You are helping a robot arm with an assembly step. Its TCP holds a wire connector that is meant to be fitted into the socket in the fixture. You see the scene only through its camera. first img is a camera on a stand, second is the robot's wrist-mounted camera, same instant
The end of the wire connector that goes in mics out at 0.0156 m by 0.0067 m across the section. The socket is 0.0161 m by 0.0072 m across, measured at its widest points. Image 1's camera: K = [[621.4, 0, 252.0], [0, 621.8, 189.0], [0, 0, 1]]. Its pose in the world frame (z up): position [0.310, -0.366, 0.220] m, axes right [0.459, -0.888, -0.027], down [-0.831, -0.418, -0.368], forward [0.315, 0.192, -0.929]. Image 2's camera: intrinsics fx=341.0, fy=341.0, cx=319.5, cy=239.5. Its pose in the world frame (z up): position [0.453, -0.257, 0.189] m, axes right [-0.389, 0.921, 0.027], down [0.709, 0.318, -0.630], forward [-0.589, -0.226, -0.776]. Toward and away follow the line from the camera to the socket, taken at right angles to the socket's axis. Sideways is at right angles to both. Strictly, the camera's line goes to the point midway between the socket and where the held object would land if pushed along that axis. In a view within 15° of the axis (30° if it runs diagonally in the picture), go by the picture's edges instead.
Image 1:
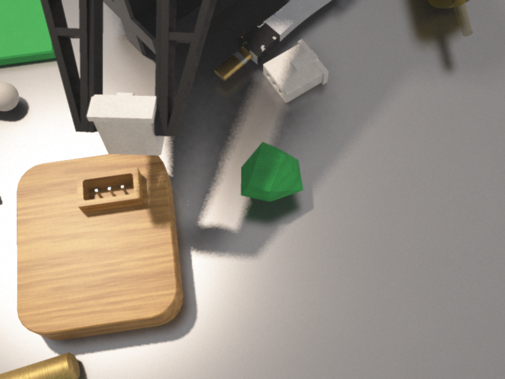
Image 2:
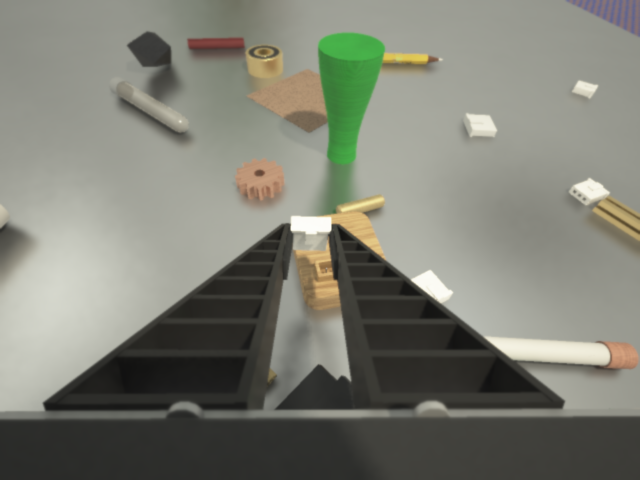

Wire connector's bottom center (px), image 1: [136, 145]
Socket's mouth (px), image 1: [108, 186]
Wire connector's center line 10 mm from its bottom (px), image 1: [128, 124]
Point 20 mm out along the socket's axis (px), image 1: [91, 160]
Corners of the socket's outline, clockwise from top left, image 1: [82, 180], [132, 172], [134, 193], [83, 200]
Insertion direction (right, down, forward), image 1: [0.03, 0.37, 0.93]
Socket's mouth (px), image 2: [334, 265]
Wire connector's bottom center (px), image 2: [309, 244]
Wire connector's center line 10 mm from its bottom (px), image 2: [310, 233]
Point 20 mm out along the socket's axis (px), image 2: [336, 242]
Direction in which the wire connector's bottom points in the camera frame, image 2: [-0.06, 0.51, 0.86]
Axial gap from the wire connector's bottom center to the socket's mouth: 23.3 mm
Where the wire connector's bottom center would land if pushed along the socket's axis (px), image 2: [309, 271]
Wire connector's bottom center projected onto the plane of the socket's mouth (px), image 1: [150, 177]
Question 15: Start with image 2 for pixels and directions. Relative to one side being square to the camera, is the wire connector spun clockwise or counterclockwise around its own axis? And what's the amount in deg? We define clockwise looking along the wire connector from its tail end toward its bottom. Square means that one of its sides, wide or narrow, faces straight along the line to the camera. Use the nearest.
3° counterclockwise
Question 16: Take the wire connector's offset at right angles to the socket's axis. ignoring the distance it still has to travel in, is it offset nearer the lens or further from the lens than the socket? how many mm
nearer the lens, 4.8 mm
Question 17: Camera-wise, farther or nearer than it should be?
Nearer
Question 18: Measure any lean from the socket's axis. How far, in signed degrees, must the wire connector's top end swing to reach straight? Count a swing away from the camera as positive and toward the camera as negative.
+8°
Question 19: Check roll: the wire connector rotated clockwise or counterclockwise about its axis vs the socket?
Clockwise
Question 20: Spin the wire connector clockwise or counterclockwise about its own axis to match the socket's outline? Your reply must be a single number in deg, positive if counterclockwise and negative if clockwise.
12
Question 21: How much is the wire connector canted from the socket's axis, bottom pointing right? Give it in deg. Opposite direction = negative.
-2
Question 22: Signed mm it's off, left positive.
12.9 mm
